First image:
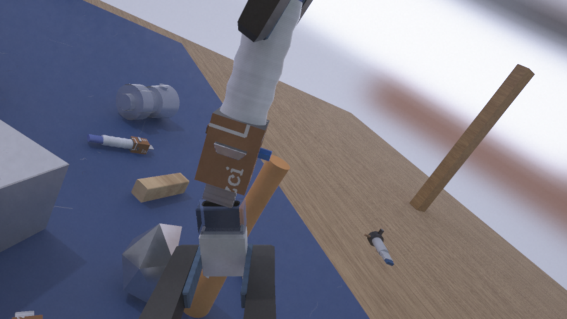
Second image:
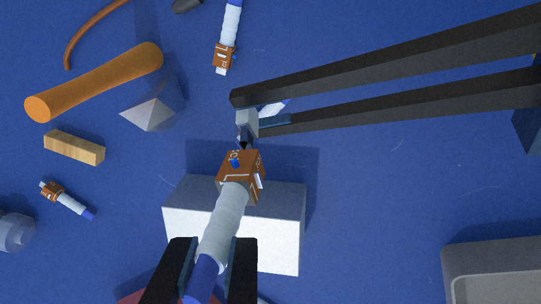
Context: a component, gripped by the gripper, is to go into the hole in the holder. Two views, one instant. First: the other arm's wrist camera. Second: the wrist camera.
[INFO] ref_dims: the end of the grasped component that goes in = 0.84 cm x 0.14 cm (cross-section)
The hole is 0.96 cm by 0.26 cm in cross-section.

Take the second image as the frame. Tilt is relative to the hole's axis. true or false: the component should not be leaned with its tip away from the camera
true

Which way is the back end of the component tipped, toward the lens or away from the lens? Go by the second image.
Toward the lens

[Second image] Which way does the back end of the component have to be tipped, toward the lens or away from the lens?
Away from the lens

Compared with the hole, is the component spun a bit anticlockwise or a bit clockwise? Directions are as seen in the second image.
clockwise

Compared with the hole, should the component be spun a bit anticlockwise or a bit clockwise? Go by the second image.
anticlockwise

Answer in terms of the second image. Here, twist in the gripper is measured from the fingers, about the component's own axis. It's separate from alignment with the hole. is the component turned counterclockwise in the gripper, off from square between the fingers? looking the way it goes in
yes

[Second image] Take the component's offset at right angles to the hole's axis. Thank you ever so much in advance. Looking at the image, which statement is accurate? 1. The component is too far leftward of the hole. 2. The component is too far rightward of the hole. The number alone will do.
2

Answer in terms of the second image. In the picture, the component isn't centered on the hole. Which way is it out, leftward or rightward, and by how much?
Rightward, 2.0 mm

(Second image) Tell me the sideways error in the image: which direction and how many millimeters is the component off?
Right, 2.0 mm

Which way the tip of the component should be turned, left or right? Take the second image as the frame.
It should be turned to the left.

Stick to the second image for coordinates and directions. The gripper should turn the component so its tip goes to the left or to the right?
So the tip goes to the left.
